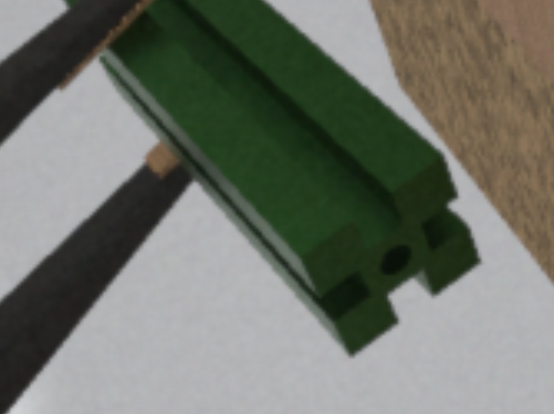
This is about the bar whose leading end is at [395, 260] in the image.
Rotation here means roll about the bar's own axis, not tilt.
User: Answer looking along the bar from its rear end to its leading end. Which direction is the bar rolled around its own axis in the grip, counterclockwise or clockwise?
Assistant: counterclockwise
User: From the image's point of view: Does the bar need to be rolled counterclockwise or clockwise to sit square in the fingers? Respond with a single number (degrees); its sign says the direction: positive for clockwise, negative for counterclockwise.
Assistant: -13
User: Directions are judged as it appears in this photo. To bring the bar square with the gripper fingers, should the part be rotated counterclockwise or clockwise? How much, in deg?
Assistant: counterclockwise, 13°
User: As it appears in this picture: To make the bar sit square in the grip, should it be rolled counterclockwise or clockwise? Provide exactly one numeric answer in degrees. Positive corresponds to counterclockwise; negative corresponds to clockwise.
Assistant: 13
